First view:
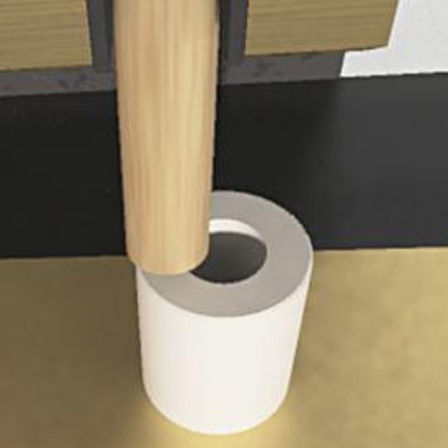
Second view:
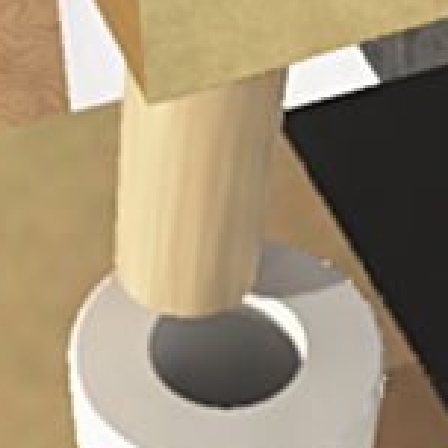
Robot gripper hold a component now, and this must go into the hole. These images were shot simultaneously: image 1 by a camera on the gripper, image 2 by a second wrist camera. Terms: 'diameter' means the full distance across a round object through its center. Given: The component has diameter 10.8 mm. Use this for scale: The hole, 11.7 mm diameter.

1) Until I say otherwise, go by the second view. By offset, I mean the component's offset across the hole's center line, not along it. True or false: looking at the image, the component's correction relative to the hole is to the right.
True

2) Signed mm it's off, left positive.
3.1 mm

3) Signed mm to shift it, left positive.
-3.1 mm

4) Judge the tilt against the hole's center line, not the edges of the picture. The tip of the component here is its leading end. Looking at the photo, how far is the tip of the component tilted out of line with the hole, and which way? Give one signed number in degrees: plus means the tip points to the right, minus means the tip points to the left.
-4°

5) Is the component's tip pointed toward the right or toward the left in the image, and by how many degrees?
Toward the left, 4°

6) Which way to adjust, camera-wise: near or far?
Near.

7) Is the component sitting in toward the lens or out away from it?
out

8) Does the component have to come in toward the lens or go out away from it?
in
